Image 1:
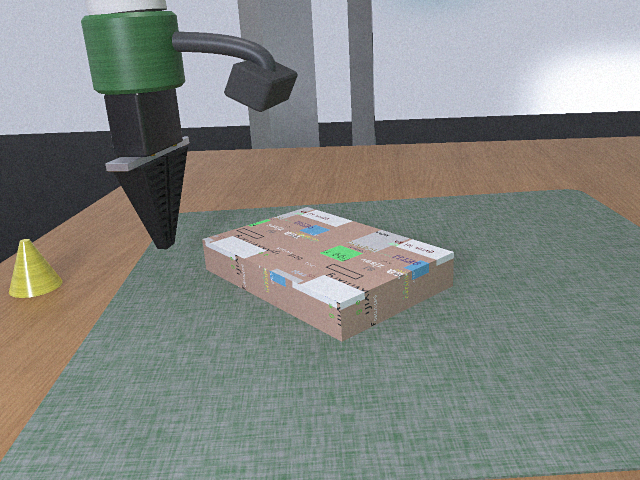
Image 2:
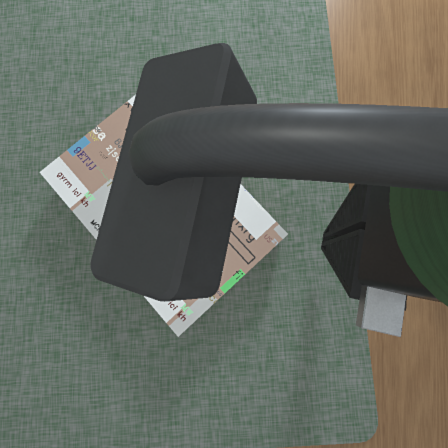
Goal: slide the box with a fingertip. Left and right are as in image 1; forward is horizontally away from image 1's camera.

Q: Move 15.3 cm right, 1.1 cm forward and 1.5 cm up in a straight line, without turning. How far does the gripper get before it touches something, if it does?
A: About 3.0 cm
